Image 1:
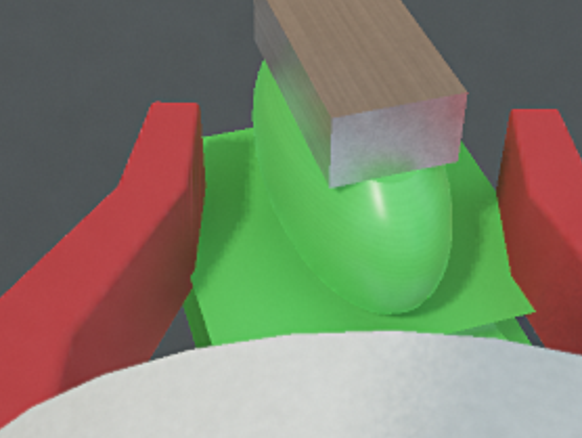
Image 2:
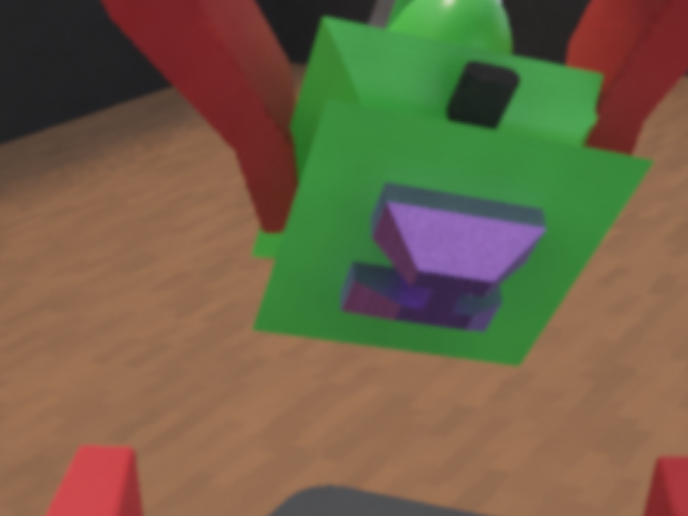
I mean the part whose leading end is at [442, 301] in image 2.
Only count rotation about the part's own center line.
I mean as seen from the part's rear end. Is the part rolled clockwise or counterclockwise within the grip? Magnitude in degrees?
Counterclockwise, 19°

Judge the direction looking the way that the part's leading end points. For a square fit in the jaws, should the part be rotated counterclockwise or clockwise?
Clockwise

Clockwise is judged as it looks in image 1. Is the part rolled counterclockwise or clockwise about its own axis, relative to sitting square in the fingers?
Counterclockwise

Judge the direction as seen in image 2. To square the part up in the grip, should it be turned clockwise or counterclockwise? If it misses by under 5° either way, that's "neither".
Counterclockwise
